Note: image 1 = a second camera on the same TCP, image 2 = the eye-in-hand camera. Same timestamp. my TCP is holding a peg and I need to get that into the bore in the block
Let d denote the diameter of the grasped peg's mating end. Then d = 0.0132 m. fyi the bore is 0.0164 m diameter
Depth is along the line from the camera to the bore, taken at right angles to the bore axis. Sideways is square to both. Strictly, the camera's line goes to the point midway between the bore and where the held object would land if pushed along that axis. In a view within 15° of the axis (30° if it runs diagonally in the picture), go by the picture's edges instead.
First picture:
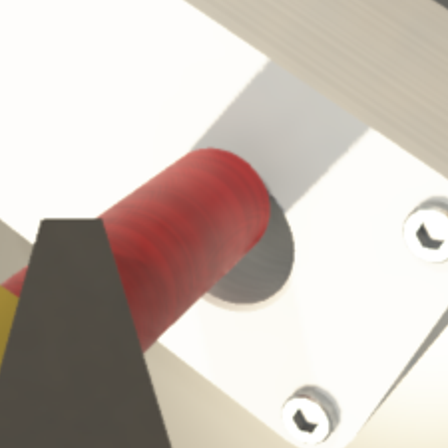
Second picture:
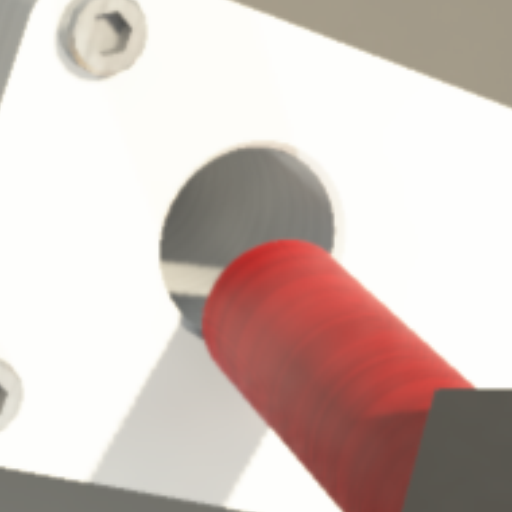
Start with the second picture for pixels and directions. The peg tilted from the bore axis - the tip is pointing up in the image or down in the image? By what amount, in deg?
7° up
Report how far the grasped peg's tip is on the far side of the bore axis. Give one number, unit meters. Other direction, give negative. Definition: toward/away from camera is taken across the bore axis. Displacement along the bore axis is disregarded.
+0.0041
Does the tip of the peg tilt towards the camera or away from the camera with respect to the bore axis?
away
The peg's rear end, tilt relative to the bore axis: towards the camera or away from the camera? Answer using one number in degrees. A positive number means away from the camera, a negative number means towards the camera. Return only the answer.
-3
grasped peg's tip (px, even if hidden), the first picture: (218, 200)
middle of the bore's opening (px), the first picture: (228, 242)
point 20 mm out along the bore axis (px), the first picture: (141, 307)
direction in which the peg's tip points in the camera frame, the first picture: [0.43, -0.29, 0.86]
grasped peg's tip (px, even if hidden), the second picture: (271, 307)
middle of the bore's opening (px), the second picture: (253, 245)
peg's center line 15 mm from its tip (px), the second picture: (341, 379)
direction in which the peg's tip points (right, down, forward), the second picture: [-0.45, -0.40, 0.80]
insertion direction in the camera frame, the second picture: [-0.56, -0.31, 0.77]
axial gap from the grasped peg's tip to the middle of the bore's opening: 0.0009 m
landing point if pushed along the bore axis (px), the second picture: (266, 305)
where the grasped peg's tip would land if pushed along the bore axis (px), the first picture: (222, 197)
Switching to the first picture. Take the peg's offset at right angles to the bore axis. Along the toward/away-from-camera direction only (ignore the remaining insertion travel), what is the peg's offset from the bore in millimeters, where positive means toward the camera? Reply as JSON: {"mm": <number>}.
{"mm": 3.1}
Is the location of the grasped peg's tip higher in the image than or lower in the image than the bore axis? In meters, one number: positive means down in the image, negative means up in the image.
-0.0046
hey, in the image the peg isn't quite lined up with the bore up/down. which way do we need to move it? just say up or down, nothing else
down
